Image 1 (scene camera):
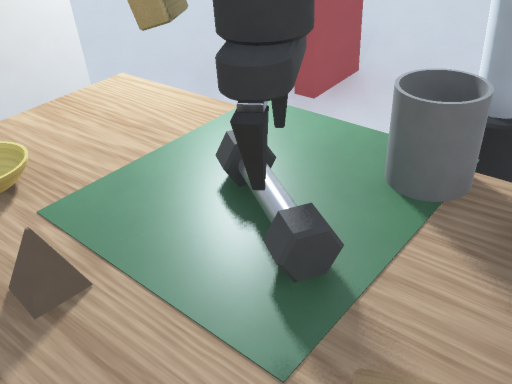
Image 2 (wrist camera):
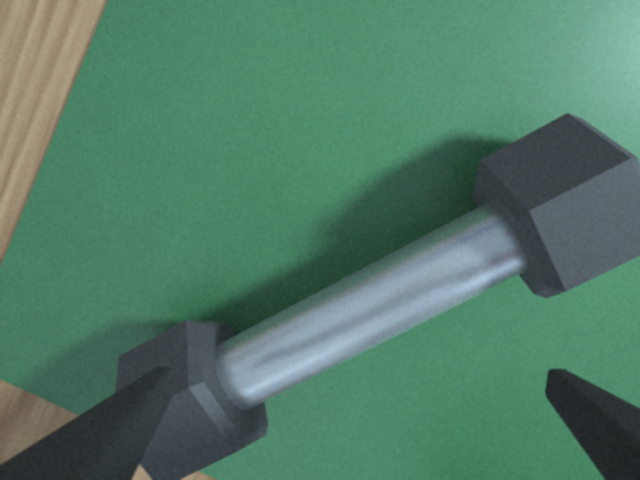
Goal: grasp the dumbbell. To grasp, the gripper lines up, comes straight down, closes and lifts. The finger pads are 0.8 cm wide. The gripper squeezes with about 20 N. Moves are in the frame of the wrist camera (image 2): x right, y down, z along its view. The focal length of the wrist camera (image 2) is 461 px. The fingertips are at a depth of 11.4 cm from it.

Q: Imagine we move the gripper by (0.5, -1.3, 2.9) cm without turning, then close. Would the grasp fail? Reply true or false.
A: true

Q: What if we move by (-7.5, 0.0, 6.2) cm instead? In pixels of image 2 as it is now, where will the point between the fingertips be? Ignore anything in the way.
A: (149, 331)

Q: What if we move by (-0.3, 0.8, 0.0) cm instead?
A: (347, 413)

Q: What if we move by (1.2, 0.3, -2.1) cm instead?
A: (429, 427)

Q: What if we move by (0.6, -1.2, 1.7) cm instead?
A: (376, 322)

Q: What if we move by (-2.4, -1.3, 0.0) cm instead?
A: (261, 329)
